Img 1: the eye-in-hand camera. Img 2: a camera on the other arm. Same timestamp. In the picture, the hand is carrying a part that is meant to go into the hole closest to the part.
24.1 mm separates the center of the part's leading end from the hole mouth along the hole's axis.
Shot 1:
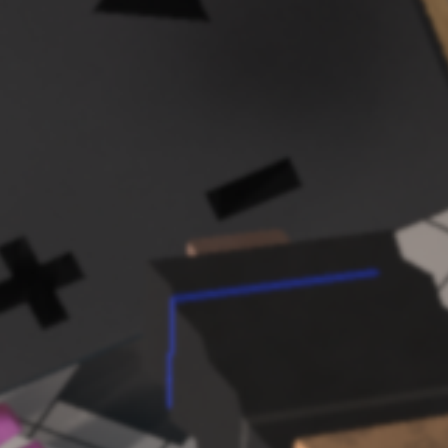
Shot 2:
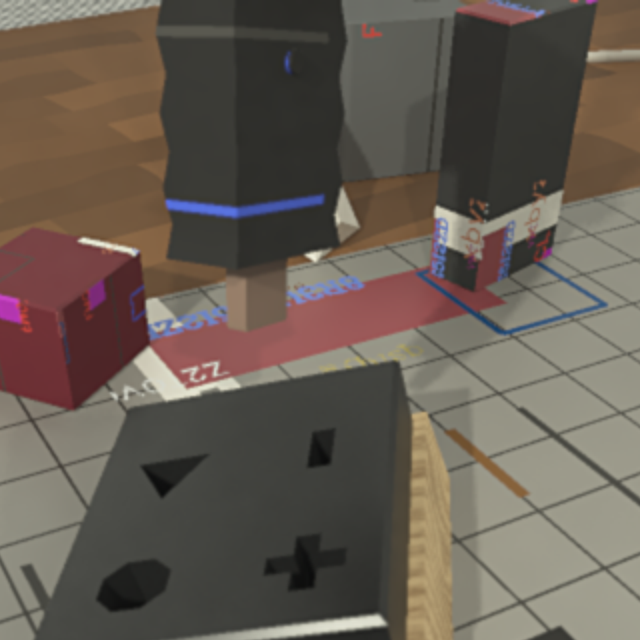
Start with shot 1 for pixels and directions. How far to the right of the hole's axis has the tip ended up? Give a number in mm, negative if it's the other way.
-2.4

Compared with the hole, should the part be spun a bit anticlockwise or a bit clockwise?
anticlockwise

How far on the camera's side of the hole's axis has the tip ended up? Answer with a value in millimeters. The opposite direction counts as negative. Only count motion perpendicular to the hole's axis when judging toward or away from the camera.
3.2

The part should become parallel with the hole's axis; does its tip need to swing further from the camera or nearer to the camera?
further

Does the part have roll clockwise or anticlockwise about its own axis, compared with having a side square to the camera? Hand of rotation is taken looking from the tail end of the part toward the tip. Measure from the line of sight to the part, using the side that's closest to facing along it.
clockwise

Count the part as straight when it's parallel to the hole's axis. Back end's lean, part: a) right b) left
a
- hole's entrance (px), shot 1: (253, 189)
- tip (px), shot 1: (232, 249)
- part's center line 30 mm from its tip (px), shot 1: (343, 407)
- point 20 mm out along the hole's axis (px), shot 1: (255, 260)
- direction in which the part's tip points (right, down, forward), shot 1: [-0.29, -0.55, 0.78]
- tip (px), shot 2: (257, 324)
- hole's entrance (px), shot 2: (321, 447)
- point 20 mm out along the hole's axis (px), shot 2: (290, 340)
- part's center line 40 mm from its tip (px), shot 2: (256, 17)
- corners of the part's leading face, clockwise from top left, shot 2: (228, 328), (267, 317), (285, 320), (247, 332)
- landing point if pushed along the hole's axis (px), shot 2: (298, 454)
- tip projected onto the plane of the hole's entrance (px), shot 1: (232, 164)
